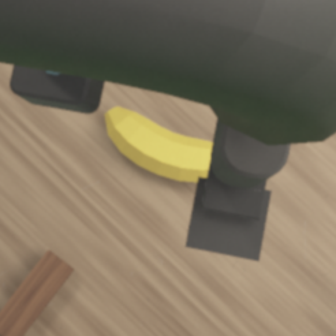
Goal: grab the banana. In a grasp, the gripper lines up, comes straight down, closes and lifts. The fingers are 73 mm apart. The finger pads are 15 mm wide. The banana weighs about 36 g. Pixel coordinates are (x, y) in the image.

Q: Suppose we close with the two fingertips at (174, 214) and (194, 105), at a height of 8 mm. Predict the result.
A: It's held firmly, and lifts cleanly.
